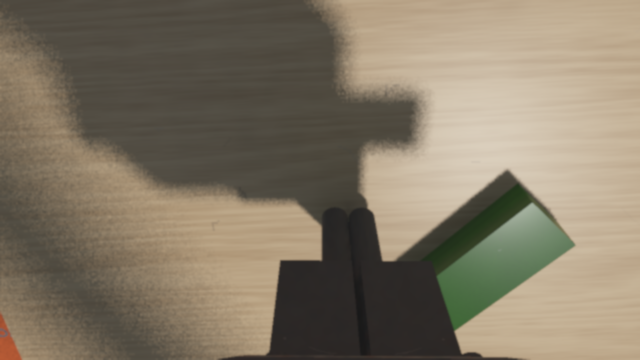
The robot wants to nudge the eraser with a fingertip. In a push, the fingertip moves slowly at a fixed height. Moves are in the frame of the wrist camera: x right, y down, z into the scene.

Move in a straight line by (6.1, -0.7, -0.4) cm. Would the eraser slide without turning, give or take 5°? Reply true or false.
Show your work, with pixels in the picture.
The push goes from (347, 224) to (533, 205).
In the picture, it goes mostly right.
The center of mass is at (475, 266).
The push's line passes above the center of mass.
Pushing right, above the center of mass, turns it clockwise.
Answer: false
